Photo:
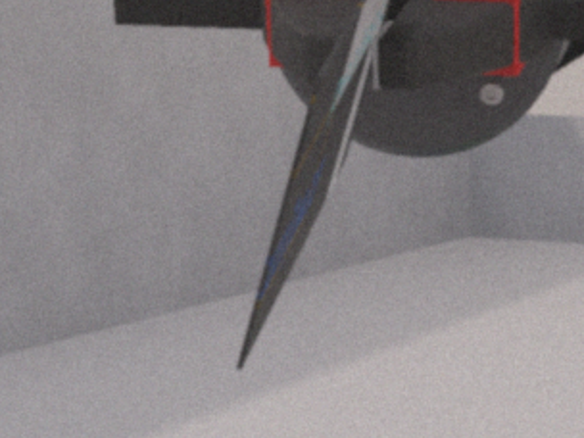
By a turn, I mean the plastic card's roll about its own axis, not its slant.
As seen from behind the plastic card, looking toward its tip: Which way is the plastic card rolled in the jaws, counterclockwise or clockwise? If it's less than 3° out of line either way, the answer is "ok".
Counterclockwise
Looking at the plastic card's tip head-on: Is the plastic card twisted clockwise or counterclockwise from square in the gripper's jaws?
Clockwise
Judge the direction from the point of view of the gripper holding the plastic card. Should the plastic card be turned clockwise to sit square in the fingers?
Yes
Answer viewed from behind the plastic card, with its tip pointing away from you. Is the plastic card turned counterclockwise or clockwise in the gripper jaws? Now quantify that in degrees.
18° counterclockwise
